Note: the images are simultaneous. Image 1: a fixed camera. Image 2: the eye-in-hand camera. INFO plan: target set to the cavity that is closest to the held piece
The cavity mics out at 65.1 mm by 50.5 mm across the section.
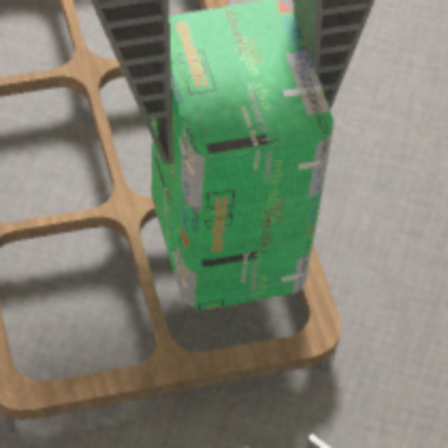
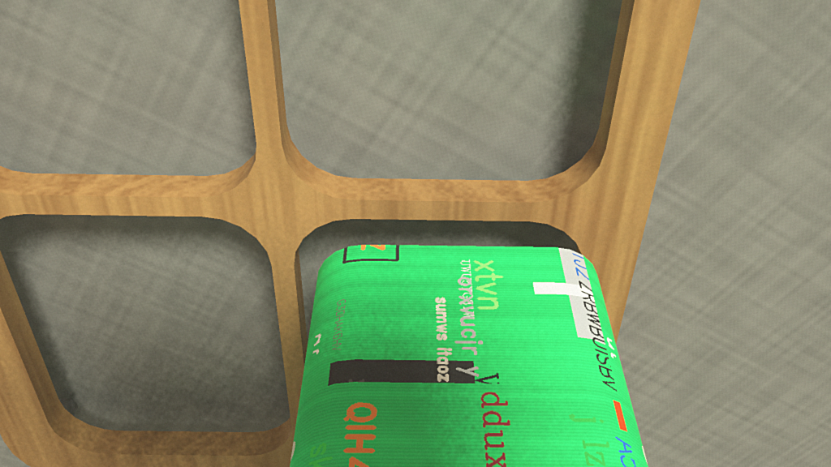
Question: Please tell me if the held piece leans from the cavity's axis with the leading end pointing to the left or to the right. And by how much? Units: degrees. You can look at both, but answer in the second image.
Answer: 0°

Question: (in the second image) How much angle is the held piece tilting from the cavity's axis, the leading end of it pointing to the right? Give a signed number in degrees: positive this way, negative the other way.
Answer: 0

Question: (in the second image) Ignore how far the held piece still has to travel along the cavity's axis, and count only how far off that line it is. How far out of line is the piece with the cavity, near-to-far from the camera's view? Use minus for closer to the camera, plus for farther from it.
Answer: -6.4 mm

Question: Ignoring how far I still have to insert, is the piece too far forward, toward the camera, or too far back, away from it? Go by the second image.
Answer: It's too far forward.

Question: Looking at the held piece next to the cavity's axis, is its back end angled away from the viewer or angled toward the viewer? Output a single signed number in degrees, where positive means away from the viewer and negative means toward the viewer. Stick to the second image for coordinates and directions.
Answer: 0

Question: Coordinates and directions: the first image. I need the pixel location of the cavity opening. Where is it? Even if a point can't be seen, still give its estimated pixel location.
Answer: (223, 269)

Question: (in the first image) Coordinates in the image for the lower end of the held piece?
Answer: (227, 234)

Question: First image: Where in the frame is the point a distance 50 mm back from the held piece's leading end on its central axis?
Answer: (237, 135)

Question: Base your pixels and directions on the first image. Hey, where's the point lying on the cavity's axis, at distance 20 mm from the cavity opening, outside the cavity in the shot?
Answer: (227, 233)

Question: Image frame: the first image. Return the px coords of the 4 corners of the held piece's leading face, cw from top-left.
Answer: (146, 180), (267, 159), (312, 290), (185, 313)

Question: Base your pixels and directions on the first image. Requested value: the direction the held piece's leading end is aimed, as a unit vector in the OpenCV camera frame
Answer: [-0.03, 0.47, 0.88]

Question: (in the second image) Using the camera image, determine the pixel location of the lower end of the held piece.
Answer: (451, 375)

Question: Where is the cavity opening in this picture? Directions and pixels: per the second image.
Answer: (434, 354)

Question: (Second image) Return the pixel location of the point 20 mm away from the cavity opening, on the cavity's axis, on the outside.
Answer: (436, 440)

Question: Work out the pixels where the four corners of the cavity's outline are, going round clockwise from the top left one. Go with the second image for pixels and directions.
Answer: (289, 217), (591, 222), (546, 459), (313, 456)

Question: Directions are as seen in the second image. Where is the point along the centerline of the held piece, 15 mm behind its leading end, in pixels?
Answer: (454, 445)

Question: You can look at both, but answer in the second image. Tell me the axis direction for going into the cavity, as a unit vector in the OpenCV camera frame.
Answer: [0.00, -0.62, 0.78]

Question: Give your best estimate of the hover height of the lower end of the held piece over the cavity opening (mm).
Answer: 10.9 mm

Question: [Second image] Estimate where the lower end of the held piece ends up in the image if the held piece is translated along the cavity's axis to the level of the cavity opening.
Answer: (449, 330)

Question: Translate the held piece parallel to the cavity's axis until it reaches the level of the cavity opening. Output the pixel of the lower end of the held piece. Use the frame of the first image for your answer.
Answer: (225, 253)
